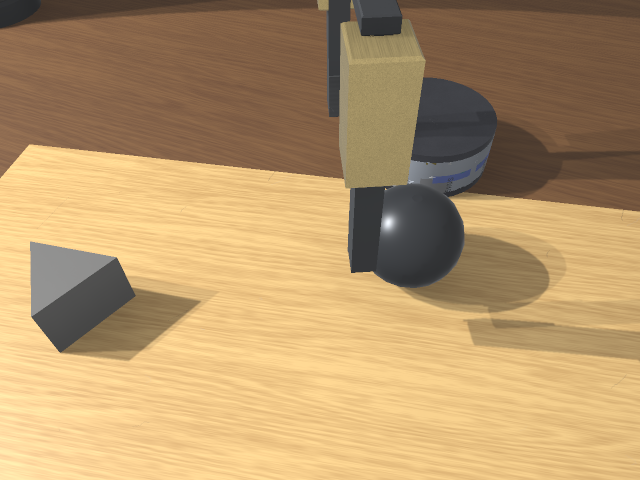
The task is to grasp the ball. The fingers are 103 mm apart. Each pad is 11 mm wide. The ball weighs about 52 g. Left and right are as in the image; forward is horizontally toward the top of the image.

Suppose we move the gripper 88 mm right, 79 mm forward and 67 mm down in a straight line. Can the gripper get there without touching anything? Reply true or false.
false
